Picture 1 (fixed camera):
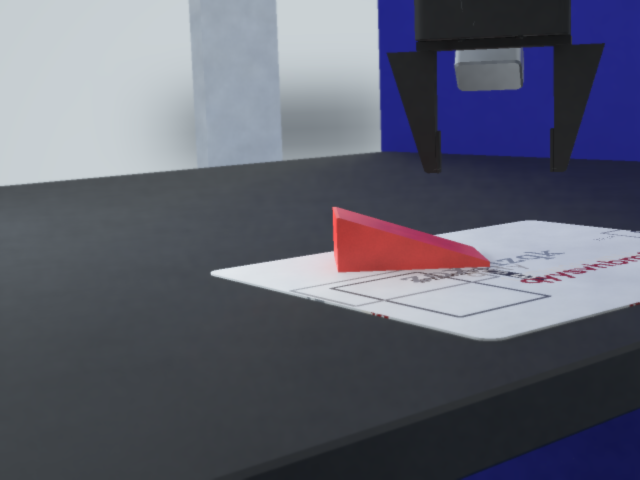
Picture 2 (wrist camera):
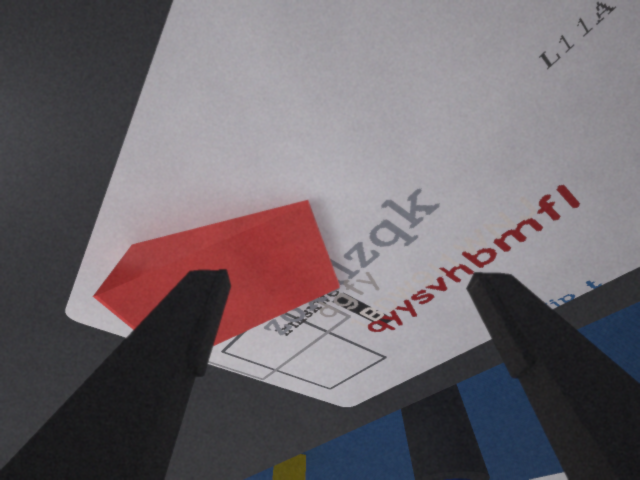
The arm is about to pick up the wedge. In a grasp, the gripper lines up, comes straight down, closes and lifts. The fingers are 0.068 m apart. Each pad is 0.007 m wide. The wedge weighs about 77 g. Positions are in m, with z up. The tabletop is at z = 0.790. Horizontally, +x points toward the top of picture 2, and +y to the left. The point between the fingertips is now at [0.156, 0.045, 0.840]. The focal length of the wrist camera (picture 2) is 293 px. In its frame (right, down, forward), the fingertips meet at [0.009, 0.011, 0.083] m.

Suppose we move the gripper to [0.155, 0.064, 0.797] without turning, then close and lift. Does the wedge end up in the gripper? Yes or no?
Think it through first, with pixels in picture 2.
Open fingertips: [206, 199] and [378, 201]
Their height above the table: 0.007 m
Way in: clear.
Between the pads: nothing. They close 0.005 m to the side of it.
Answer: No

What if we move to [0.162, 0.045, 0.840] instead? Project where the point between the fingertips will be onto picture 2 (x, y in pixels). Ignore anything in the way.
[351, 261]

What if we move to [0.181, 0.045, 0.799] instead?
[345, 135]
